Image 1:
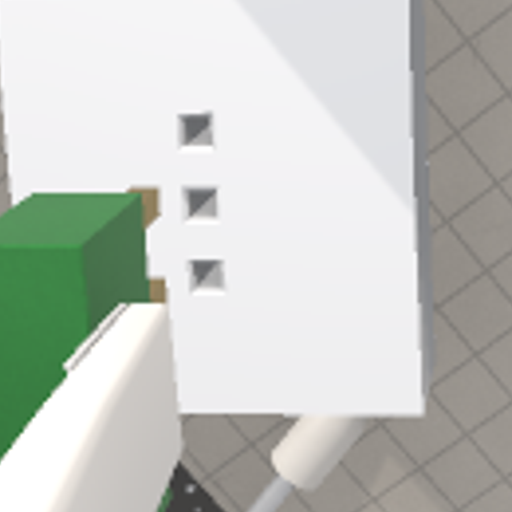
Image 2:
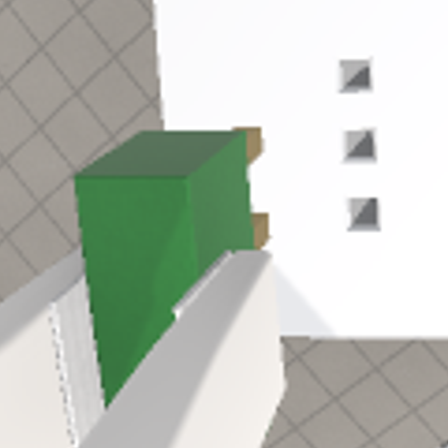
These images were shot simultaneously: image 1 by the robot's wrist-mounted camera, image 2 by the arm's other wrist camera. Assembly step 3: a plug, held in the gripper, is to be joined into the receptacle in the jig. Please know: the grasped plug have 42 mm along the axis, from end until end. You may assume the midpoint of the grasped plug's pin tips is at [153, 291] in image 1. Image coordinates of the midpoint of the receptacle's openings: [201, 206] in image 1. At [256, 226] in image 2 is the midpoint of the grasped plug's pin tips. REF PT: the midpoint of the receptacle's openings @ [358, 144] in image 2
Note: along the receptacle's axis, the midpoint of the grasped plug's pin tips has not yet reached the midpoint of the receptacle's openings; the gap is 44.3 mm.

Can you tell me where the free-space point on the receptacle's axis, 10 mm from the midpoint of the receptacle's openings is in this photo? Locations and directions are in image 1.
[185, 222]

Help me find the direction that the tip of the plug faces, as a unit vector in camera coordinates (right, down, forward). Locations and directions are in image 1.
[0.00, -0.25, 0.97]

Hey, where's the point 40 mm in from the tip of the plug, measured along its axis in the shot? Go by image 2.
[155, 338]

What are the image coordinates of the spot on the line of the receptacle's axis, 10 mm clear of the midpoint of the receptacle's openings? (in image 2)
[345, 159]

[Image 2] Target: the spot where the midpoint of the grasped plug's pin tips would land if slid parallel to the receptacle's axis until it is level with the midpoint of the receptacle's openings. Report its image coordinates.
[329, 146]

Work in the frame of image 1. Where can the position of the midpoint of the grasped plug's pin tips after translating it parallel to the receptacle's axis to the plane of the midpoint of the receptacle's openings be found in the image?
[230, 204]

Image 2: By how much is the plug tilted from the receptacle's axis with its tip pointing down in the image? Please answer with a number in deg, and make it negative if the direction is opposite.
0
